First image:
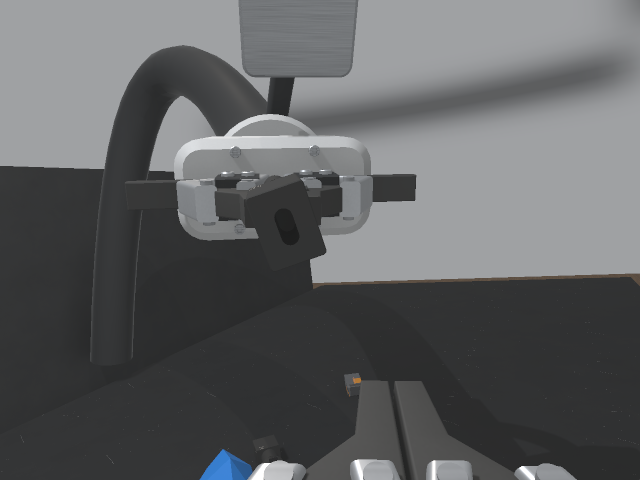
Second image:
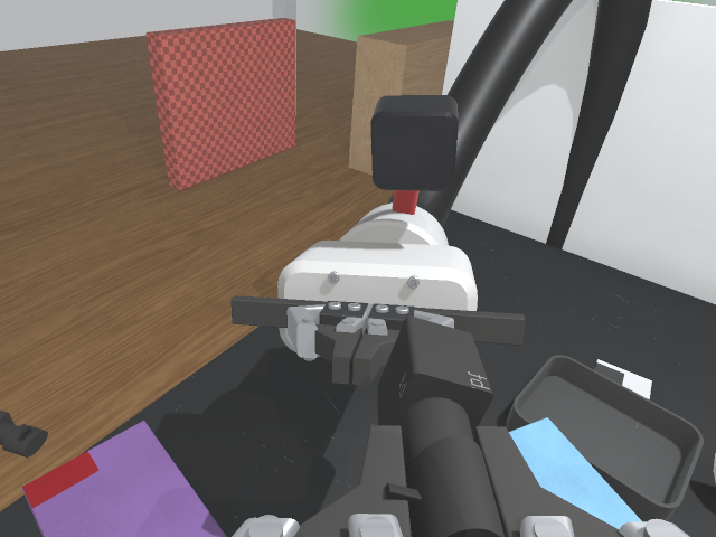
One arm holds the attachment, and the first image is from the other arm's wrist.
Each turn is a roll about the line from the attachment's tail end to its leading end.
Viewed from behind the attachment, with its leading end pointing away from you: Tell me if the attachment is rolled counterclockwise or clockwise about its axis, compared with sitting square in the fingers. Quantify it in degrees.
clockwise, 18°

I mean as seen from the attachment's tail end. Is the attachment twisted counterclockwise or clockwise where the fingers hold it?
clockwise

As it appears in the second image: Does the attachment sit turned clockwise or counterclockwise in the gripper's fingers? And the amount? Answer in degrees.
clockwise, 18°
